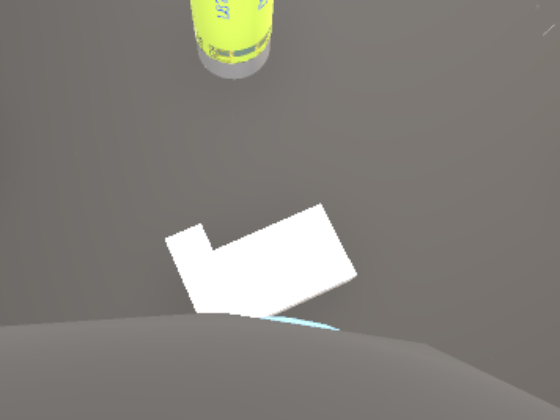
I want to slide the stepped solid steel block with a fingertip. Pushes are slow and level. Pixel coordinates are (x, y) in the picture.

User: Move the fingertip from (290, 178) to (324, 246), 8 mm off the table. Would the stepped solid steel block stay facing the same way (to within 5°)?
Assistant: No
